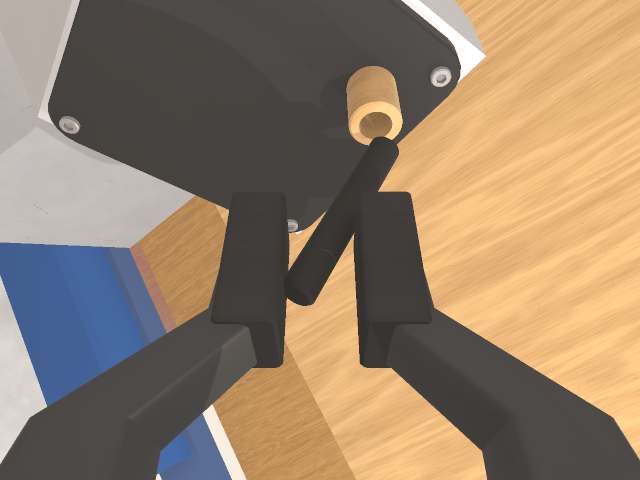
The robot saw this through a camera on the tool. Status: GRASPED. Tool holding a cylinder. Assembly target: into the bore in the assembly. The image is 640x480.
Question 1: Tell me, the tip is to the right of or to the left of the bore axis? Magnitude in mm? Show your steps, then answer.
Tip at (385, 147), bore at (375, 125)
Gap along the axis ≈ 2.8 mm
Pushed straight in, it lands at (384, 138)
Its miss has a component of 7.2 px right
Scale that way ≈ 4.99 px/mm
Offset = 7.2 / 4.99 = 1.4 mm
Answer: Right, 1.4 mm
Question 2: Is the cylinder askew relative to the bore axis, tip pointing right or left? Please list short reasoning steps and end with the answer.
Tip at (385, 147)
30 mm back along its center line: (318, 257)
If it were straight, that would be at (401, 268)
The difference has a component of 81.5 px left
At about 6.09 px/mm, that's 81.5 / 6.09 = 13.4 mm
Its tail end leans asin(13.4 / 30) = 27° that way, so its tip points right
Answer: Right
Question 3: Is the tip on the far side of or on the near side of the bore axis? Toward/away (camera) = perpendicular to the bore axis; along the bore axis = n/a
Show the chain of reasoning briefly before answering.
Tip at (385, 147), bore at (375, 125)
Gap along the axis ≈ 2.8 mm
Pushed straight in, it lands at (384, 138)
Its miss has a component of 14.0 px to the far side
Scale that way ≈ 3.96 px/mm
Offset = 14.0 / 3.96 = 3.5 mm
Answer: Far side
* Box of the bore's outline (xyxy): [358, 111, 392, 139]
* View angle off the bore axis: 37 degrees
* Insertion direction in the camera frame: [0.00, -0.77, 0.63]
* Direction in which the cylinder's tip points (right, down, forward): [0.45, -0.72, 0.53]
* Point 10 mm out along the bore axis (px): (379, 158)
